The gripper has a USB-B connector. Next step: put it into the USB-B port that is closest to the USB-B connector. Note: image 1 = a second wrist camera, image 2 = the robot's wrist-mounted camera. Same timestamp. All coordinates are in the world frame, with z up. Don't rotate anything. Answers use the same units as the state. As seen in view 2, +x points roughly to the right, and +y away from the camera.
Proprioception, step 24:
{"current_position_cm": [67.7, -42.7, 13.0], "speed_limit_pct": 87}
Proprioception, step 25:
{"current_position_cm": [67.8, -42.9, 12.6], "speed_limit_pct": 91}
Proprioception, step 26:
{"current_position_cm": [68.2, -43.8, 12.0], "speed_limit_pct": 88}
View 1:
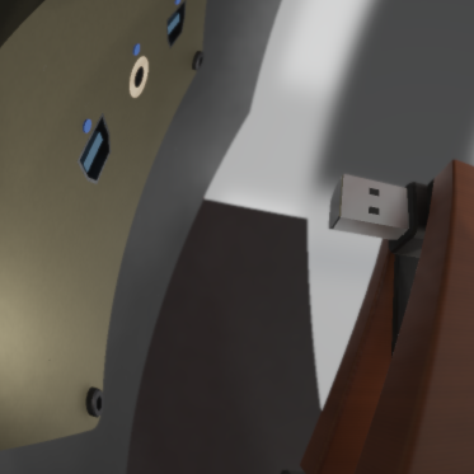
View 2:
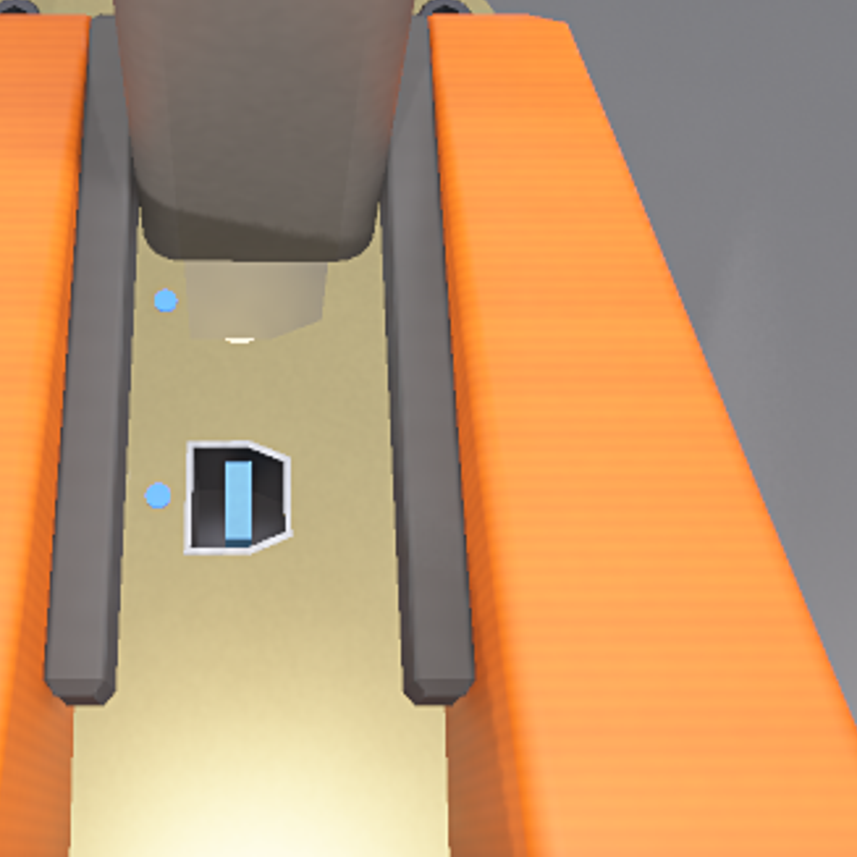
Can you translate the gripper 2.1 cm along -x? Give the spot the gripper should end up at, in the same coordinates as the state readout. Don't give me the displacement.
[66.1, -43.8, 12.0]
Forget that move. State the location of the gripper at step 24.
[67.7, -42.7, 13.0]
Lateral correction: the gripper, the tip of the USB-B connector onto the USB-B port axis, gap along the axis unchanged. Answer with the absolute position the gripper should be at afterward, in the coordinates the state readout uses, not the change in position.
[68.0, -43.8, 12.0]
